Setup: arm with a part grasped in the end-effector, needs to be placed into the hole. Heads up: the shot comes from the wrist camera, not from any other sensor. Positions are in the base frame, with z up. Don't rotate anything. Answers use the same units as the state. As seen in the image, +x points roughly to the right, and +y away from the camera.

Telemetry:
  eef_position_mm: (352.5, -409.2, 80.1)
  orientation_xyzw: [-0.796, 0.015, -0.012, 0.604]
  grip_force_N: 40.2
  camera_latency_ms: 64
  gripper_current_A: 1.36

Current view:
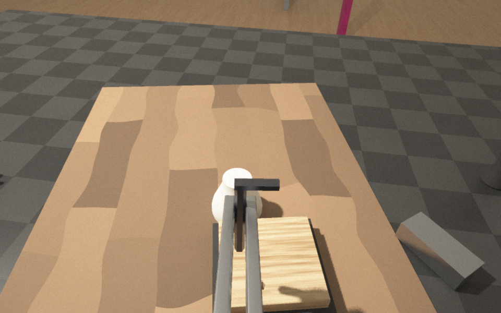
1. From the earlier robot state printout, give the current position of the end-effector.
(352.5, -409.2, 80.1)

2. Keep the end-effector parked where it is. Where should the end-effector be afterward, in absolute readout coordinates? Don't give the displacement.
(352.5, -409.2, 80.1)

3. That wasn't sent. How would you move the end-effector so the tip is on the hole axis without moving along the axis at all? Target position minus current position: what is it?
(13.0, -3.2, 0.0)
